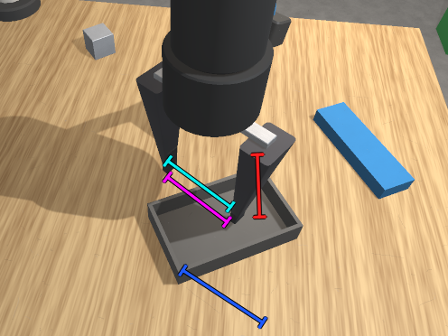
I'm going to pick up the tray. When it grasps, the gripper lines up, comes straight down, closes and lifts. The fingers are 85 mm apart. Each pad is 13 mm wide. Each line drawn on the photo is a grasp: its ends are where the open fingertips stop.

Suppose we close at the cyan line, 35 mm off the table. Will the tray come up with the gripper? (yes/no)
no
